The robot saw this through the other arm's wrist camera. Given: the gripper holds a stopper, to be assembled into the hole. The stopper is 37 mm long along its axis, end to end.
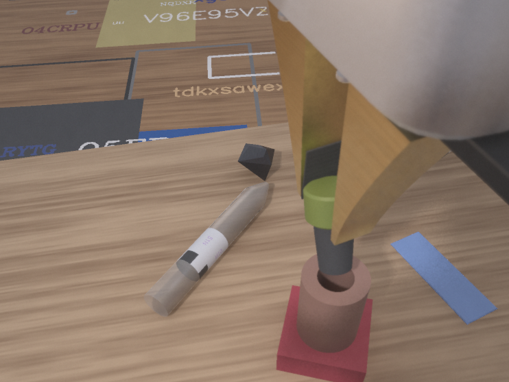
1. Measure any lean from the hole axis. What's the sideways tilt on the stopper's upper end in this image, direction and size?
Left, 10°

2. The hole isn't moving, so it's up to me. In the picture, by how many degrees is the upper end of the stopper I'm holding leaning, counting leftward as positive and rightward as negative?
10°

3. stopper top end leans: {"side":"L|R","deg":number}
{"side":"L","deg":10}

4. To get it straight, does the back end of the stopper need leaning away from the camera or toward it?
Toward the camera

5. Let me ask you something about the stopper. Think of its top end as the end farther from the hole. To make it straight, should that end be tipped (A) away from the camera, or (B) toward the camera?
B

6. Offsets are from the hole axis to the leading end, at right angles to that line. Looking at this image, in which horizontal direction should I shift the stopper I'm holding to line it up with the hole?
To the right.

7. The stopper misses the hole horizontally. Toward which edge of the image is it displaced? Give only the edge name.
left

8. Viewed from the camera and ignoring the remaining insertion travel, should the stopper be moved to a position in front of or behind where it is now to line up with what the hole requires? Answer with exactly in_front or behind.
behind
